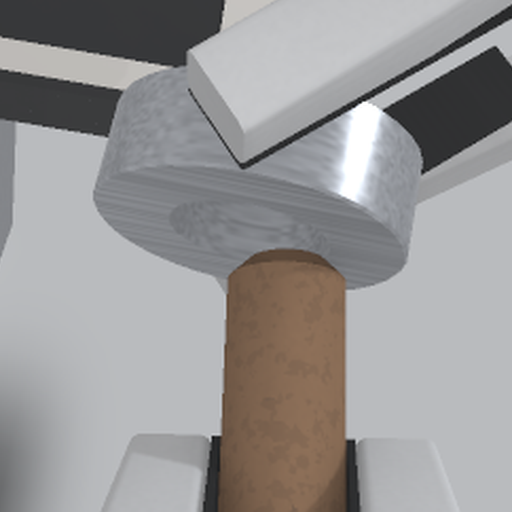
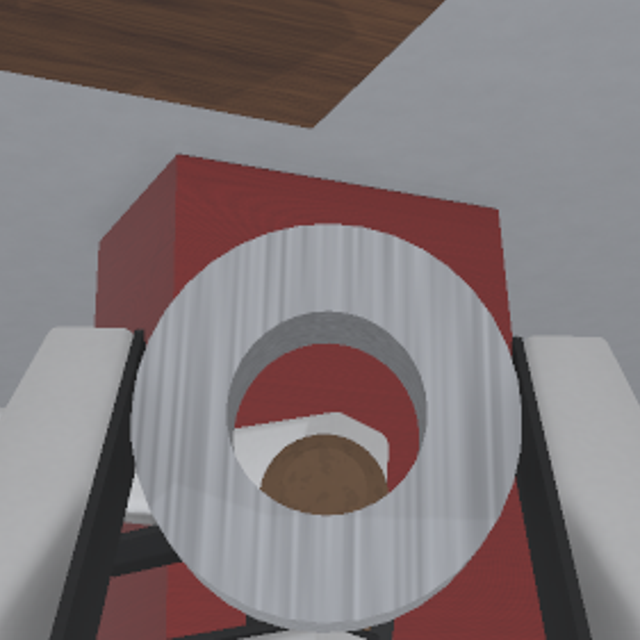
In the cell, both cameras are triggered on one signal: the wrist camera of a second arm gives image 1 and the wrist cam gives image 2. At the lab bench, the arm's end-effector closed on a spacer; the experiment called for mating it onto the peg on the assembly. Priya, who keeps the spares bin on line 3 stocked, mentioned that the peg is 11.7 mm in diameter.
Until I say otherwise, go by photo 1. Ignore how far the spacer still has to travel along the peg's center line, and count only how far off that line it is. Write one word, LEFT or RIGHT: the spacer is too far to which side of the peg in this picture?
LEFT
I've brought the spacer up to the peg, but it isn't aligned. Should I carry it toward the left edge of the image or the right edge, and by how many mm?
The right edge, 3.9 mm
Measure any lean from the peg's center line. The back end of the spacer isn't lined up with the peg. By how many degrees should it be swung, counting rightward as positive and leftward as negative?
-10°
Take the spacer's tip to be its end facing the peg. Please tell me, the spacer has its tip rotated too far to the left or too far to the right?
Too far to the left.
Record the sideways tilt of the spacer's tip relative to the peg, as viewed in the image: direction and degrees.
Left, 10°
